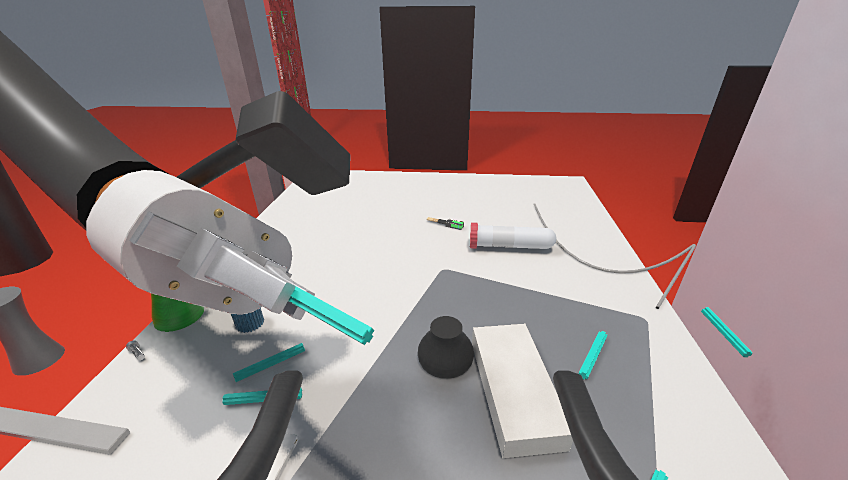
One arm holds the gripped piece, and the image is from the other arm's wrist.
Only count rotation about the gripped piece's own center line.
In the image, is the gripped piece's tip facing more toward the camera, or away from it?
Toward
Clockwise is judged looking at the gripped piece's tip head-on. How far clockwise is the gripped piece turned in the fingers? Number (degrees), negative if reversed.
14.6
